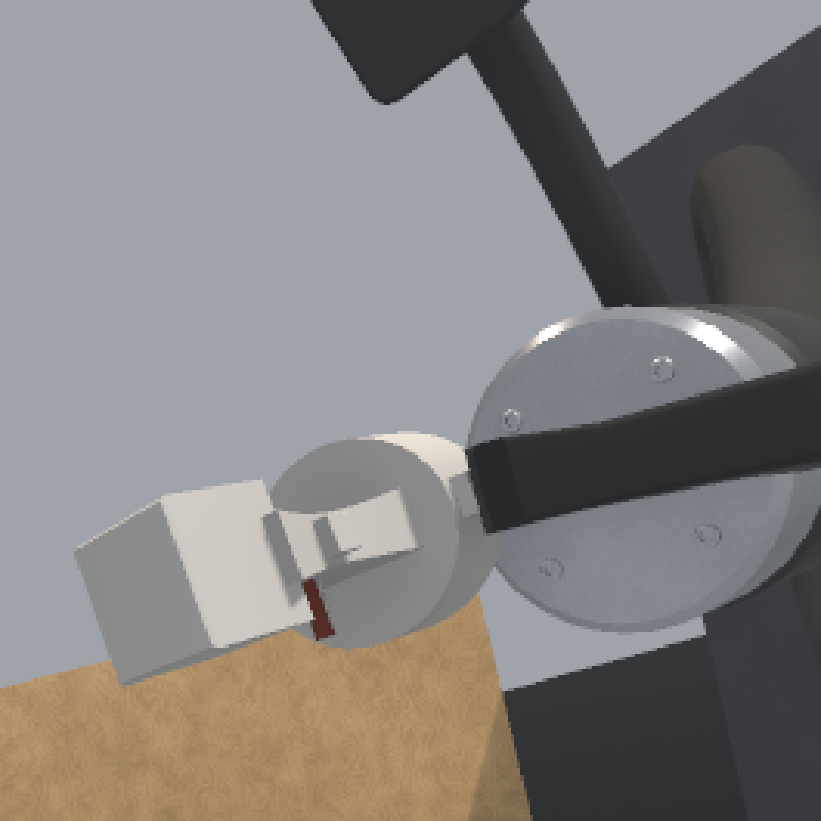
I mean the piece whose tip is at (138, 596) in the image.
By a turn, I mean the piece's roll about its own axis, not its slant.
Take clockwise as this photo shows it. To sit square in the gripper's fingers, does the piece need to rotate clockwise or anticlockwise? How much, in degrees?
clockwise, 7.0°

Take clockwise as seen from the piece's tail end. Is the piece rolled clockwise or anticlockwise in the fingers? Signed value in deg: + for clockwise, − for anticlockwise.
7.0
